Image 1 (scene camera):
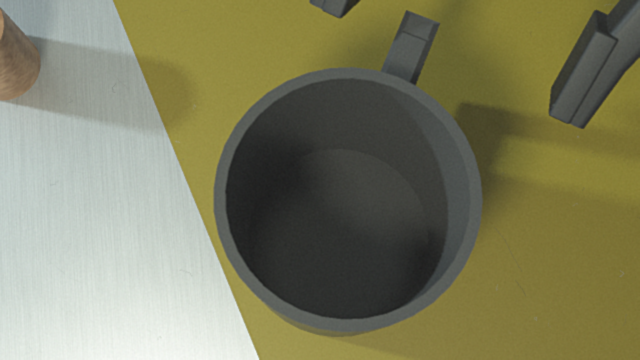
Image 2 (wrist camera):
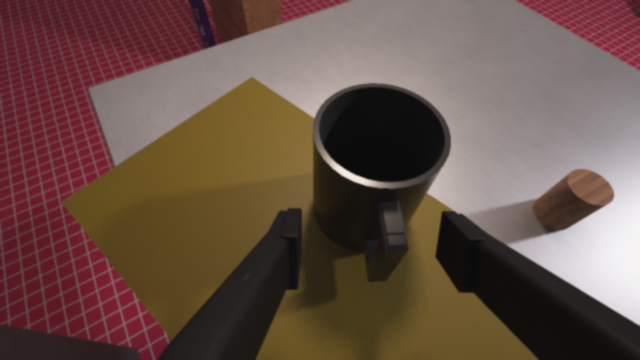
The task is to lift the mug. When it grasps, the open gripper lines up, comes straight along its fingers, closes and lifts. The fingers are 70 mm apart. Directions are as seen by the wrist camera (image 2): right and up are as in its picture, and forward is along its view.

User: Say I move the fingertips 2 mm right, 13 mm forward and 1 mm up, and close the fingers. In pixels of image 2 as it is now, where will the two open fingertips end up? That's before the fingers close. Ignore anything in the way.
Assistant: (307, 227) and (433, 229)

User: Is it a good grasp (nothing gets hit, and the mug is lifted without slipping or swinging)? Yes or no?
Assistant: Yes

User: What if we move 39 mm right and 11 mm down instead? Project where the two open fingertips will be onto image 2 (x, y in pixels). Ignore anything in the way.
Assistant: (377, 253) and (513, 255)

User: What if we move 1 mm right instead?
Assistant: (303, 232) and (439, 234)

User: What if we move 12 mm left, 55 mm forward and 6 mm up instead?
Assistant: (288, 210) and (390, 212)

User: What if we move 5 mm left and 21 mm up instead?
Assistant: (291, 191) and (428, 194)
